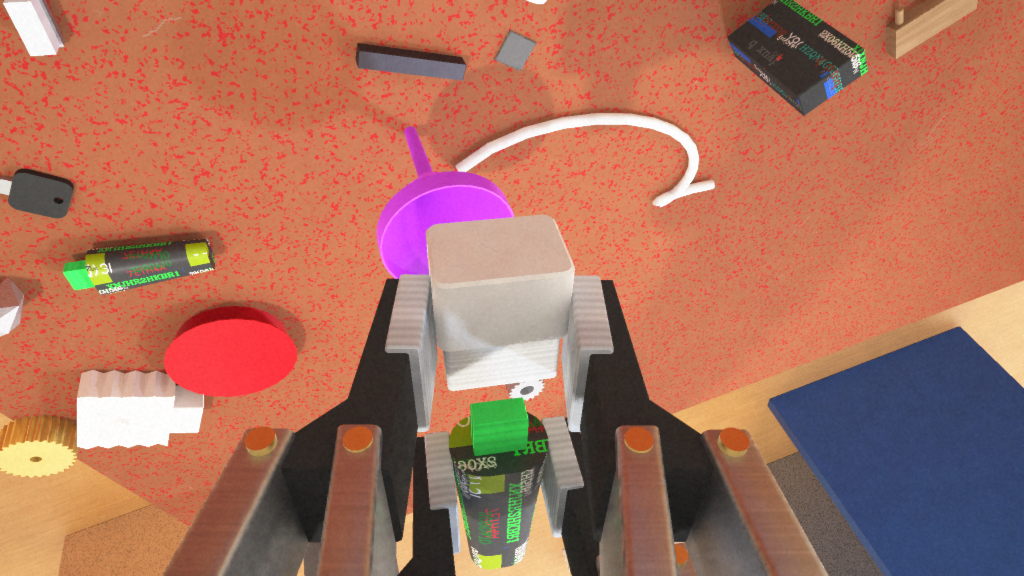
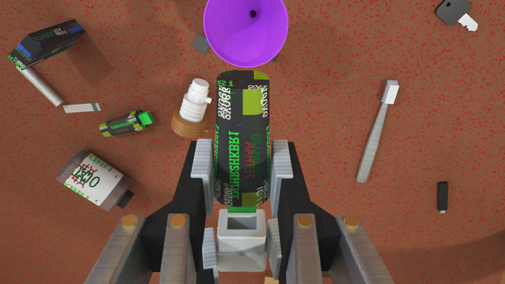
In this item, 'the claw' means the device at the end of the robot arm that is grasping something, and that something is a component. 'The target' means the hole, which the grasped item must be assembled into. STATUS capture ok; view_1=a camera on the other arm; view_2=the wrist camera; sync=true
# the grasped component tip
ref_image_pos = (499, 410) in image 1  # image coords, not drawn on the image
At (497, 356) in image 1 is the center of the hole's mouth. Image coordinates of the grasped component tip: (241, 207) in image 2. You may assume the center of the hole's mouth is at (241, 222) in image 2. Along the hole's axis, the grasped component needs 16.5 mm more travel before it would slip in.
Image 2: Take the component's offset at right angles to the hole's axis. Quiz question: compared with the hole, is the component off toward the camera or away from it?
Toward it
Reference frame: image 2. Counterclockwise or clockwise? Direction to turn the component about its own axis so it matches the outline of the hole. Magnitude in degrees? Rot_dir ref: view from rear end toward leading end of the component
Clockwise, 1°
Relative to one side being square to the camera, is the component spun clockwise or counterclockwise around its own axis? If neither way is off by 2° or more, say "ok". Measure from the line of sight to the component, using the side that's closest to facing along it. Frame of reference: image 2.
ok
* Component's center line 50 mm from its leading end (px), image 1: (498, 514)
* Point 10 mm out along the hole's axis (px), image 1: (496, 383)
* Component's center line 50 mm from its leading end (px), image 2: (242, 125)
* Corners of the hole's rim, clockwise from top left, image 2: (227, 215), (256, 215), (256, 229), (226, 229)
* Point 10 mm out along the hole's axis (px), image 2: (242, 210)
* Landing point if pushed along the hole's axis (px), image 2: (241, 227)
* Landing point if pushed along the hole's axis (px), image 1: (499, 366)
